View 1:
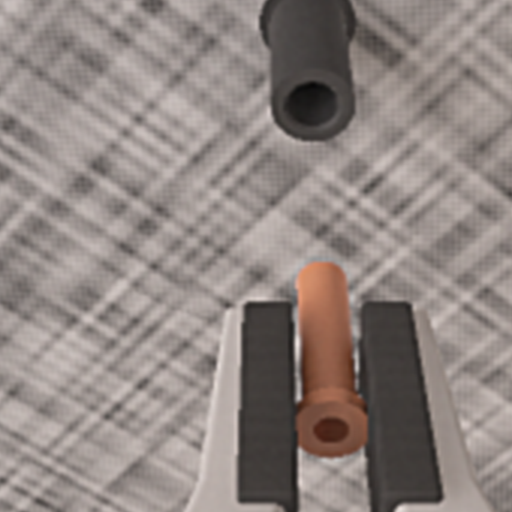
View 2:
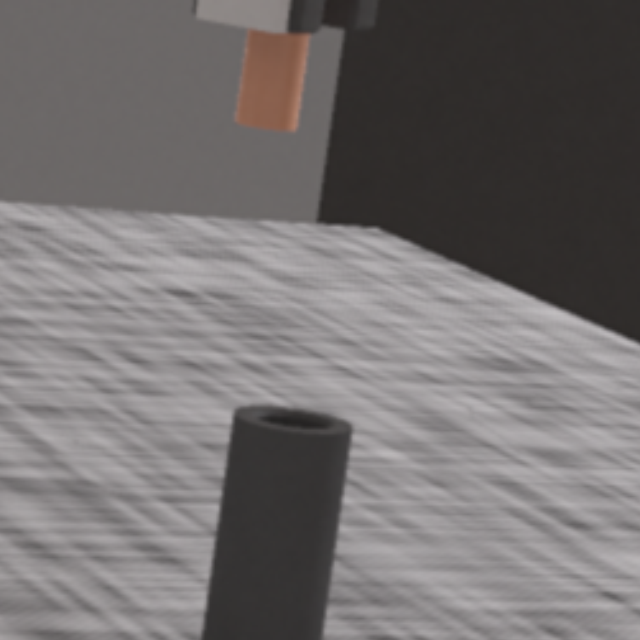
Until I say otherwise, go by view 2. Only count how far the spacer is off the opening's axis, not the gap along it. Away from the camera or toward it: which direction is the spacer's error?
Away from the camera.

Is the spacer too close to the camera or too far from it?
Too far

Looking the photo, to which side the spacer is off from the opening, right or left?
Left

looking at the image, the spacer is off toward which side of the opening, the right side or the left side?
the left side

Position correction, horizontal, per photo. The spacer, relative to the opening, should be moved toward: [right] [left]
Right
